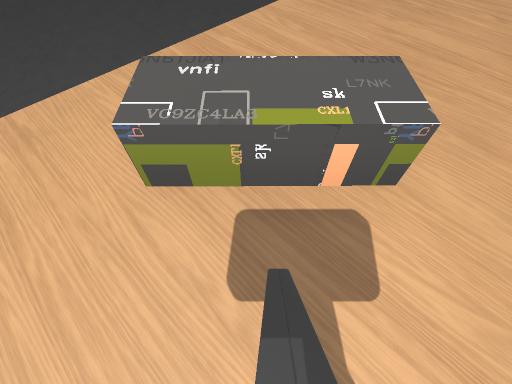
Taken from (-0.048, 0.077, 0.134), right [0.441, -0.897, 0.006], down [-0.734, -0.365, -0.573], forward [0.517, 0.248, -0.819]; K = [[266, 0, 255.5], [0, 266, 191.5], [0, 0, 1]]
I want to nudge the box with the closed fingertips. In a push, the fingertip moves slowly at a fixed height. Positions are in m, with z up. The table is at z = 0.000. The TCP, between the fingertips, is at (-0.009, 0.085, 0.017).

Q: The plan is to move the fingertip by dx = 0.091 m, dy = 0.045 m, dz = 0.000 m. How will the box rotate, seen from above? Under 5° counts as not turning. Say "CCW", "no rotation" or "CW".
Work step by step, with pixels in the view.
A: The push goes from (277, 274) to (270, 120).
In the view, it goes mostly up.
The center of mass is at (271, 122). Projected to the push's height, it's at (270, 131).
The push's line passes through the center of mass.
Pushing up, through the center of mass, slides it with almost no turn.
Answer: no rotation

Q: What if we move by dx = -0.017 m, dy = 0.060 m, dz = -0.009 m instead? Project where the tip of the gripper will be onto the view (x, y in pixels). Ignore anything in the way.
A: (149, 257)

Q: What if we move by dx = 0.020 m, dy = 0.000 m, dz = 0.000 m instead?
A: (294, 237)

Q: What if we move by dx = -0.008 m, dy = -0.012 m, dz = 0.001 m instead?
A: (296, 304)

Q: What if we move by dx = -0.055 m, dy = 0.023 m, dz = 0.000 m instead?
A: (157, 383)

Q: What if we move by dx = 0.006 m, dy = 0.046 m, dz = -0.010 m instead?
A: (200, 231)

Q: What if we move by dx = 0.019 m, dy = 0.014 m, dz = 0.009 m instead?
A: (266, 217)
